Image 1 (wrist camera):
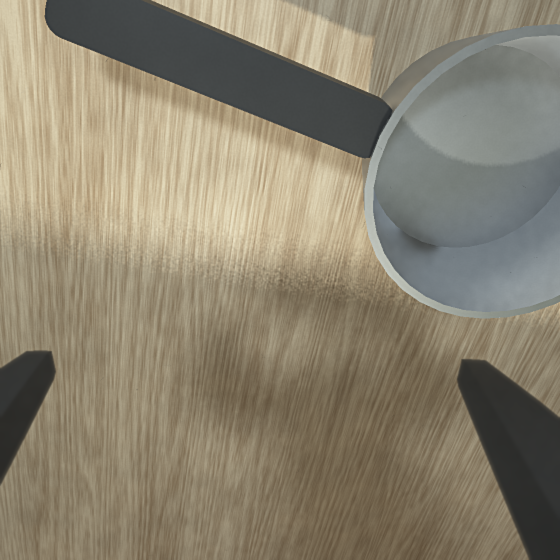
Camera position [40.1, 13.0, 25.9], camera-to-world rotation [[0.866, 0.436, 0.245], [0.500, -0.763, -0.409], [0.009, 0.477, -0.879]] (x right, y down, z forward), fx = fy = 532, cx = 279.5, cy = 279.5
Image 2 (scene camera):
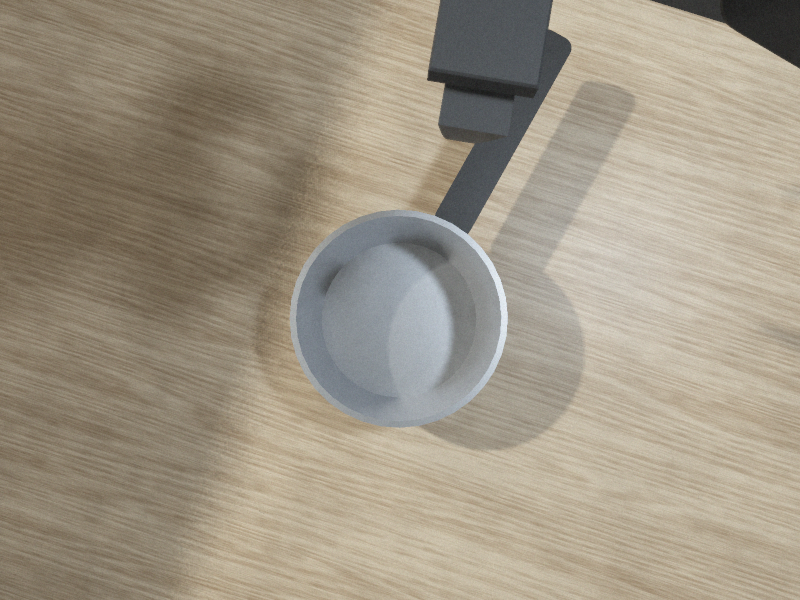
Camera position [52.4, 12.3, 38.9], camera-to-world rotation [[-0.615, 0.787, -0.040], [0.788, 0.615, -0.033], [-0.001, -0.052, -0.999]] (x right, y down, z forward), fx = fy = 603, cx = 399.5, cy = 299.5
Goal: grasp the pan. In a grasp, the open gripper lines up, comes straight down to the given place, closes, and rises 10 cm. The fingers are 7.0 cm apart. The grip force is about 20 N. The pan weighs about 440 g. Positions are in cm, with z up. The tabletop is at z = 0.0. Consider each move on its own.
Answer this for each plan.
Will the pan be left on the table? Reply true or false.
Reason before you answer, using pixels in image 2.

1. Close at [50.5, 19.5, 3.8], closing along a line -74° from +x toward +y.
Open fingertips: [462, 361] and [575, 406]
Their height above the table: 3.8 cm
Way in: clear.
The fingers overlap it by 1.8 cm from their tips.
Width at the pads: 0.6 cm
Once gripped, the pads press on it about 5° from head-on.
Weight: about 440 g
Center of mass: [406, 305], 5.9 cm horizontally from the middle of where it's gripped
The pads can hold that.
Answer: false

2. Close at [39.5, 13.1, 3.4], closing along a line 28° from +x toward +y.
Open fingertips: [535, 227] and [553, 113]
Their height above the table: 3.4 cm
Way in: clear.
Between the pads: nothing. They close 0.7 cm to the side of it.
Answer: true
